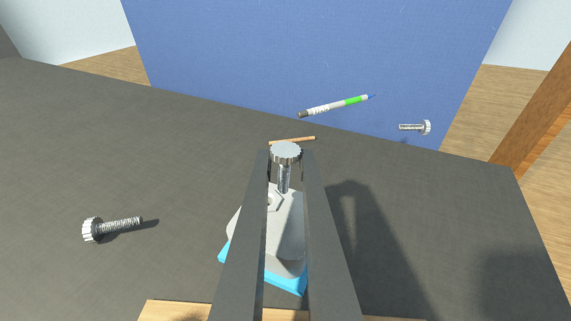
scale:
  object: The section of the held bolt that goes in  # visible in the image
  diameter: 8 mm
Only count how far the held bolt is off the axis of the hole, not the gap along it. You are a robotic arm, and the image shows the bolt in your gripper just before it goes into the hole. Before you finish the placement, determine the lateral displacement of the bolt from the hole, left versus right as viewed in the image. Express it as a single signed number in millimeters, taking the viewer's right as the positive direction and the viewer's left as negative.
+12 mm
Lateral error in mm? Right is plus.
12 mm
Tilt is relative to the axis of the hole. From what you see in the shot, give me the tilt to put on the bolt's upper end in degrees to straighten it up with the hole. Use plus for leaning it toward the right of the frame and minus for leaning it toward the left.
-3°
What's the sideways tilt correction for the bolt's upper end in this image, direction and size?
Left, 3°
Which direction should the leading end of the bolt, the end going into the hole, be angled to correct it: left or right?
right
